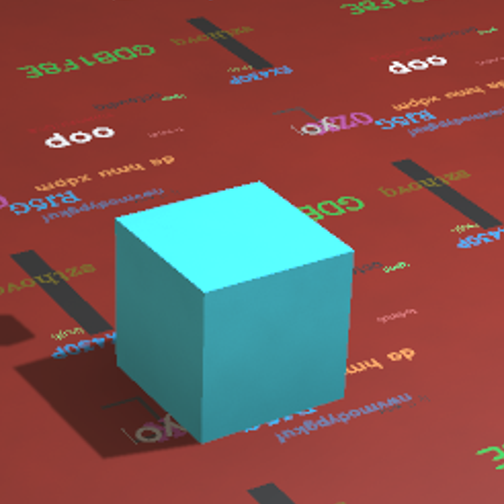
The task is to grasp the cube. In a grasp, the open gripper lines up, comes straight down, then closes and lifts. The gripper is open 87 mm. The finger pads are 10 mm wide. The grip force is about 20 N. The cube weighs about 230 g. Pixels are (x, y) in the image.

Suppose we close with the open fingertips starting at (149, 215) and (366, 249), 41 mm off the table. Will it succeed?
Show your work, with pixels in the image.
Way in: clear.
The fingers overlap it by 22 mm from their tips.
They only catch its edge, so the first finger pushes it aside.
Answer: No.
